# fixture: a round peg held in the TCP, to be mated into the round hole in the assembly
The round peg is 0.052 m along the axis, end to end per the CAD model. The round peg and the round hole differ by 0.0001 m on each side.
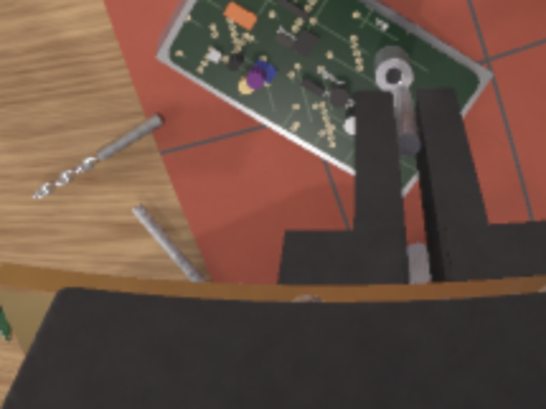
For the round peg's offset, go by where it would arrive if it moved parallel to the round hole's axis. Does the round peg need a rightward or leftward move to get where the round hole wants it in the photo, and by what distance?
Leftward, 1.3 mm
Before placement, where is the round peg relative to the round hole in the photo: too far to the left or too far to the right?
It's too far to the right.
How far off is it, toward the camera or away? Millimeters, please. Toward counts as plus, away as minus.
-2.8 mm
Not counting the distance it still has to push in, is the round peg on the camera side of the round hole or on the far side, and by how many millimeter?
On the far side, 2.8 mm.
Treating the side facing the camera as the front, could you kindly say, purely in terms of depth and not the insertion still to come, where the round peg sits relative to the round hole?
Behind it
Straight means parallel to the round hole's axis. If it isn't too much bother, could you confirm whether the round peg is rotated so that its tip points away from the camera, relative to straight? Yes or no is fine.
Yes
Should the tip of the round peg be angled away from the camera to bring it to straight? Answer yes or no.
no
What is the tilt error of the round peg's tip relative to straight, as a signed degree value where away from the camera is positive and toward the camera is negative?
+9°
